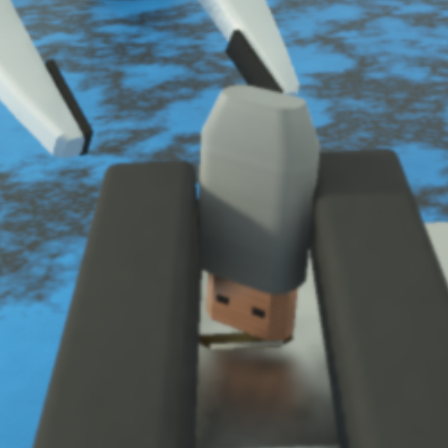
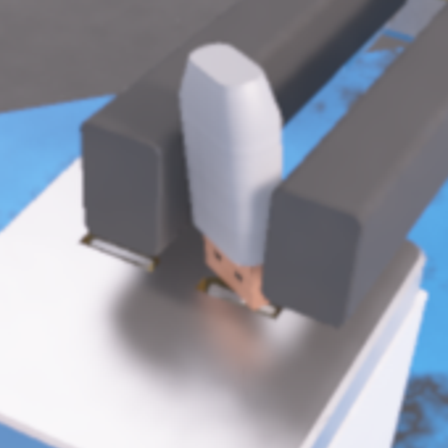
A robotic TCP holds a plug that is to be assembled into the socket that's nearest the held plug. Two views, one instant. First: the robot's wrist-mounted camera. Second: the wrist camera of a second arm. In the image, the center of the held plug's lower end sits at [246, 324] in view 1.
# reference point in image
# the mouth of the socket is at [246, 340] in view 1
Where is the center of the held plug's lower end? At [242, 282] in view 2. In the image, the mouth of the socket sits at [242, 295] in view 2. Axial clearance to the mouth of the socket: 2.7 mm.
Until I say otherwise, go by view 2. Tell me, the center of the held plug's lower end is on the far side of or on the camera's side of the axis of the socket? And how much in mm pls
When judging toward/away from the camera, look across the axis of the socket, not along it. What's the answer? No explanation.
0.0 mm

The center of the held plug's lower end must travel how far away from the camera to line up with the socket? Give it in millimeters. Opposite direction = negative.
0.0

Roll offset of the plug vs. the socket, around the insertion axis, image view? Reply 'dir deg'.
cw 32

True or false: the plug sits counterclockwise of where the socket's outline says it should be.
False.

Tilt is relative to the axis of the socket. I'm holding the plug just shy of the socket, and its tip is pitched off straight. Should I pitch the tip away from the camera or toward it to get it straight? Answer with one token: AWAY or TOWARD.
AWAY

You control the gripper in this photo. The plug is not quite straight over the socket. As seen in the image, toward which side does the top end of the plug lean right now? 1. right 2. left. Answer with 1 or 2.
2

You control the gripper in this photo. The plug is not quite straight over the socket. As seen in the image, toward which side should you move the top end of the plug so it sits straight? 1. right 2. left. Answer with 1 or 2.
1

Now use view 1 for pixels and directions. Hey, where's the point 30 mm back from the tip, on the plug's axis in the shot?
[260, 139]

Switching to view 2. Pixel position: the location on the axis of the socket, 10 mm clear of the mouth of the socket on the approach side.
[244, 246]

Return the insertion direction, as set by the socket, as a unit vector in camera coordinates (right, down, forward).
[-0.02, 0.64, 0.76]

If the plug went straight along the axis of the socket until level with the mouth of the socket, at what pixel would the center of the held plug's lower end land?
[241, 295]

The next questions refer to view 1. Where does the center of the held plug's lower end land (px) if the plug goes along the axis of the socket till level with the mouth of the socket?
[247, 340]

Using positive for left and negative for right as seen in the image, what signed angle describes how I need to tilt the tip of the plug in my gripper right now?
-7°
